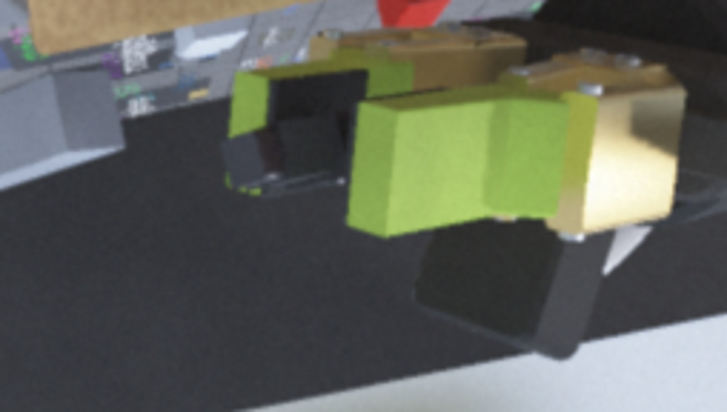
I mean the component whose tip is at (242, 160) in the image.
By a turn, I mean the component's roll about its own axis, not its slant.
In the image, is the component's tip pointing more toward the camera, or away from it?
Toward
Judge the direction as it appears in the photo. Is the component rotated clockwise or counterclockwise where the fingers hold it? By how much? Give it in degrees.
Counterclockwise, 26 deg
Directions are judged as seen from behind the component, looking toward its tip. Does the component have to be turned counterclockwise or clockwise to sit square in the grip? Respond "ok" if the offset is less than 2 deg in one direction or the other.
Counterclockwise
